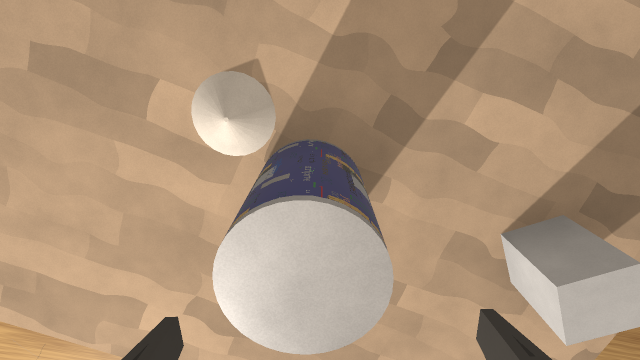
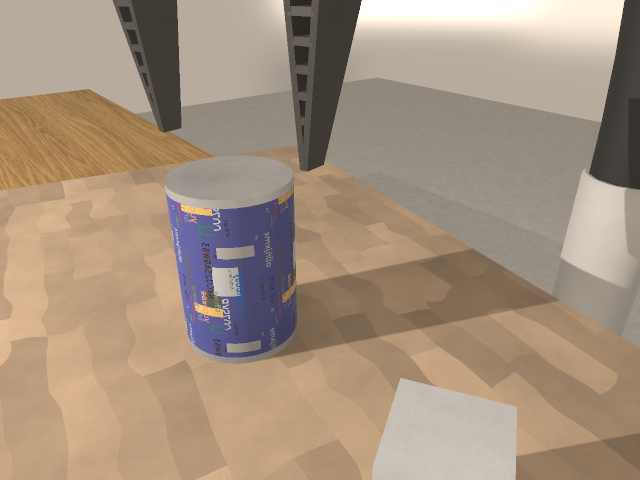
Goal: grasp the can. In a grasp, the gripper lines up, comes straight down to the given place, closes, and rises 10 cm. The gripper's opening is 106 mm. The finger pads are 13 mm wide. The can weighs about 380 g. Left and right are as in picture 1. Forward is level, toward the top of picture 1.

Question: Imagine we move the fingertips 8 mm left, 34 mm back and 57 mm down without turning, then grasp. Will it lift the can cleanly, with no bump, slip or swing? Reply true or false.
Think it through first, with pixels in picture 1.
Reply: Open fingertips: (215, 303) and (409, 298)
Their height above the table: 73 mm
Way in: clear.
The fingers overlap it by 37 mm from their tips.
They only catch its edge, so the first finger pushes it aside.
Answer: false

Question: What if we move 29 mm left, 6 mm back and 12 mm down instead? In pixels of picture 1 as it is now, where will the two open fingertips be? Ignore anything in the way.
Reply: (123, 321) and (389, 314)

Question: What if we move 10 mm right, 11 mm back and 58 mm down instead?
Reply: (245, 267) and (446, 262)

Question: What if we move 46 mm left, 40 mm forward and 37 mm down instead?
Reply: (95, 190) and (344, 183)

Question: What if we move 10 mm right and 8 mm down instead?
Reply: (216, 315) and (495, 308)

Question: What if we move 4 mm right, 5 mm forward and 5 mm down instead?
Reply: (194, 310) and (485, 302)

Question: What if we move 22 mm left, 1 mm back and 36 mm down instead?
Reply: (164, 274) and (395, 268)

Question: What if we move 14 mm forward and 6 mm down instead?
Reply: (182, 287) and (476, 280)
